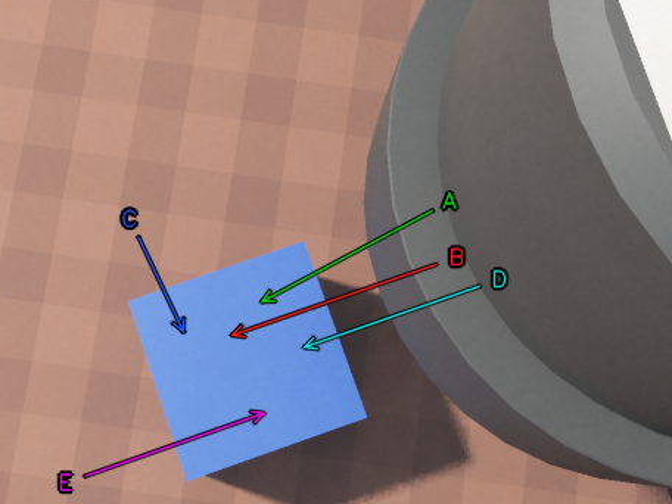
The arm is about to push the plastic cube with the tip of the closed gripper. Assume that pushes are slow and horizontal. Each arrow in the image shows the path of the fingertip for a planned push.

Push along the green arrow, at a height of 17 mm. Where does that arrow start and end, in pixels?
From (432, 210) to (262, 301)

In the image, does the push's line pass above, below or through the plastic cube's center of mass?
Above it

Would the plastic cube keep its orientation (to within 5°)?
No
